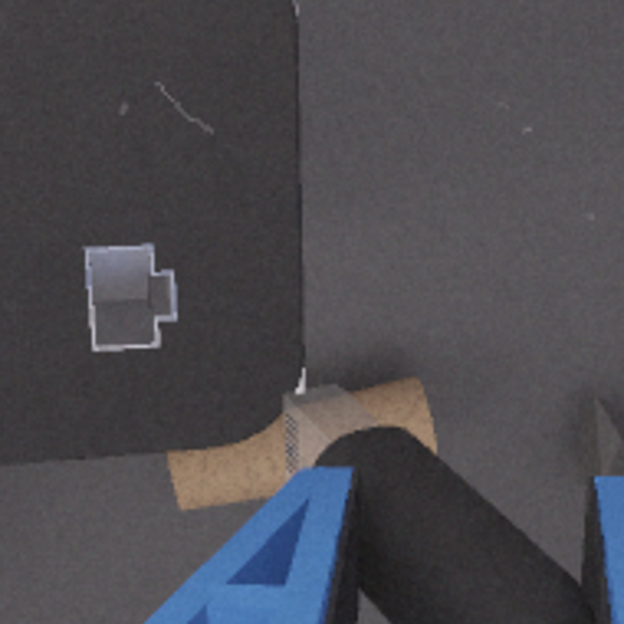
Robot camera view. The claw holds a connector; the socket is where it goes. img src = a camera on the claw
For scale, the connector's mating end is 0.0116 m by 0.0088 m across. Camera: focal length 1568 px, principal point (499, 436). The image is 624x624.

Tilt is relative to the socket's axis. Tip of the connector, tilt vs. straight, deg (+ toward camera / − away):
3°
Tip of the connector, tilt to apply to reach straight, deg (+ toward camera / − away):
-3°
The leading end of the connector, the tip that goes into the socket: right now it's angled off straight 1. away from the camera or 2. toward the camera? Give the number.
2
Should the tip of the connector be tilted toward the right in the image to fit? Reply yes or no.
yes
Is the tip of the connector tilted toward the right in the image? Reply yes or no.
no
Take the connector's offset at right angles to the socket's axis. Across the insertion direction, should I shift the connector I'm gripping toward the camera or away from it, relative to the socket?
I should shift it toward the camera.
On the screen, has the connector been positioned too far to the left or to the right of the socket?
It has been positioned too far to the right.
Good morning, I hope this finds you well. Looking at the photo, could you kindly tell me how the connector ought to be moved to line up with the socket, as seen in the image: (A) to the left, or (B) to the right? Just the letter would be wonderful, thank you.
A
